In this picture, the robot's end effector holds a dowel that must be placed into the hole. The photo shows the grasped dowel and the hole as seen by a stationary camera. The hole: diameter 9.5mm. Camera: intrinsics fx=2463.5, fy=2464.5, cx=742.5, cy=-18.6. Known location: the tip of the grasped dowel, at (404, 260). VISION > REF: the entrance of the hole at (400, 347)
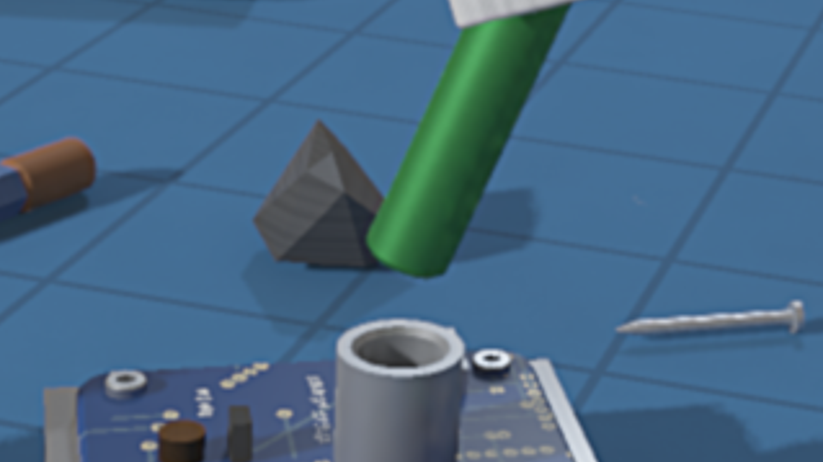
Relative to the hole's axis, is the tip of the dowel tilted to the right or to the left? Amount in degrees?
20.9° left
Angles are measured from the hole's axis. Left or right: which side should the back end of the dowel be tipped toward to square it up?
Left
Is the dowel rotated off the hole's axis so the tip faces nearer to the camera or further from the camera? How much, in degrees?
0.1° nearer
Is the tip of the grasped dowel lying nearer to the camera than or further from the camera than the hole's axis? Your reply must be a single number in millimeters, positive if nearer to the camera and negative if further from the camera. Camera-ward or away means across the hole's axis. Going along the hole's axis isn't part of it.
6.8
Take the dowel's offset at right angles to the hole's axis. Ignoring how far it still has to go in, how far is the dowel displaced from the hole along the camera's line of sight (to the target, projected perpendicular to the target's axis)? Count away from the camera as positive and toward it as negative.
-6.8 mm
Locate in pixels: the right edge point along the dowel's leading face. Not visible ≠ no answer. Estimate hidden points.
(438, 272)
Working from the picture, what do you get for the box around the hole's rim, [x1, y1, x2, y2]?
[356, 328, 444, 366]
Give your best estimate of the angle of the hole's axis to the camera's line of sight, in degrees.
64.3
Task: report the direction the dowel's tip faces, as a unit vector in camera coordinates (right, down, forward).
[-0.42, 0.88, 0.22]
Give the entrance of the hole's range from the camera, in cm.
27.4 cm
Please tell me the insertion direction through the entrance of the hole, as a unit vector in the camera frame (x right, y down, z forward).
[-0.08, 0.95, 0.29]
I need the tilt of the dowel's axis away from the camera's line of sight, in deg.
68.0
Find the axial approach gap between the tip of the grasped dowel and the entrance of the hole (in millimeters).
13.3
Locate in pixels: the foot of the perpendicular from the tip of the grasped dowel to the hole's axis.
(405, 234)
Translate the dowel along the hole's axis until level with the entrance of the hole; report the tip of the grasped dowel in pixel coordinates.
(400, 375)
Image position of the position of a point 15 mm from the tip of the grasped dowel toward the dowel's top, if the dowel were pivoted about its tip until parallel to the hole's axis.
(410, 126)
